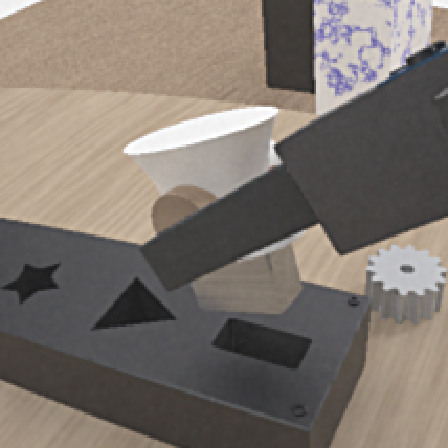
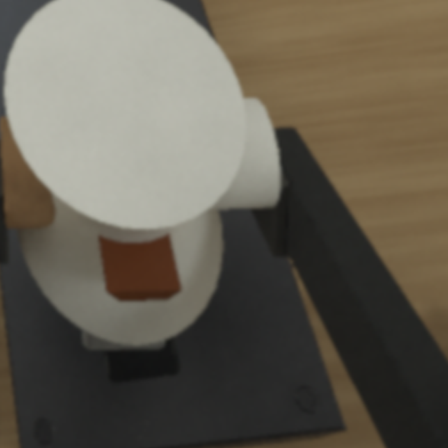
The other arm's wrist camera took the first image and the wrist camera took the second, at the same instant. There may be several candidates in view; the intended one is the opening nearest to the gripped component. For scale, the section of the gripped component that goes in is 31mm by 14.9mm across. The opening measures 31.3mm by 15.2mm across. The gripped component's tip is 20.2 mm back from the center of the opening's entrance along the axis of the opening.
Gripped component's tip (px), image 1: (251,300)
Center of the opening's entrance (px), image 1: (261,342)
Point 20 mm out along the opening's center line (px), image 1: (258,297)
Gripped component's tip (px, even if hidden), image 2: (111,270)
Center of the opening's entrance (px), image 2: (127,295)
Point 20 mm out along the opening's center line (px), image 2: (124,276)
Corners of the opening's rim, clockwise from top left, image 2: (79,225), (144,215), (182,374), (109,383)
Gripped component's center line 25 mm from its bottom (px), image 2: (115,198)
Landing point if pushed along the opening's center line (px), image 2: (116,289)
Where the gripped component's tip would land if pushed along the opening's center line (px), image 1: (254,345)

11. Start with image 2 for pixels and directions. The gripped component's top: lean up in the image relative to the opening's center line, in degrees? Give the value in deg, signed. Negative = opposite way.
16.8

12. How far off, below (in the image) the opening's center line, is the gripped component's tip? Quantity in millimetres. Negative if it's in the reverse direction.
-1.3

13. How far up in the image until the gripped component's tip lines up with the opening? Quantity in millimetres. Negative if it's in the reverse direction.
-1.3

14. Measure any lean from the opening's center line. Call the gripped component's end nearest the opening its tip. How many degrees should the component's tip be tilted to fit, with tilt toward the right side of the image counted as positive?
6.2°

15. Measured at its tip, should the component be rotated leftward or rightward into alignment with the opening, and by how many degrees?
Rightward, 6.2°

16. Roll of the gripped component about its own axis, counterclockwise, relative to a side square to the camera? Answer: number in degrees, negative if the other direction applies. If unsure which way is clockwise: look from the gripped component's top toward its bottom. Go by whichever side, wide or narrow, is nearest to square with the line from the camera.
11.1

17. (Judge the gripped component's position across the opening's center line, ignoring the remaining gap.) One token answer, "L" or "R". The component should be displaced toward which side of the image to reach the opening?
R

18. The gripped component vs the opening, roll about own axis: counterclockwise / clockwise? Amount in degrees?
Clockwise, 3.8°

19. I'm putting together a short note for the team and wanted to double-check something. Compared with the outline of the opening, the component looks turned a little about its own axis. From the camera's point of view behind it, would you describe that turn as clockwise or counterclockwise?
Clockwise

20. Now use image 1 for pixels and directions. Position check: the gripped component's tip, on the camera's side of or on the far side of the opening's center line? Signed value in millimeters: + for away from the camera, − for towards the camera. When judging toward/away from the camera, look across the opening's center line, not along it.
-1.3

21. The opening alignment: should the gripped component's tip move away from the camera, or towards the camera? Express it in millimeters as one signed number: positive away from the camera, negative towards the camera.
1.3
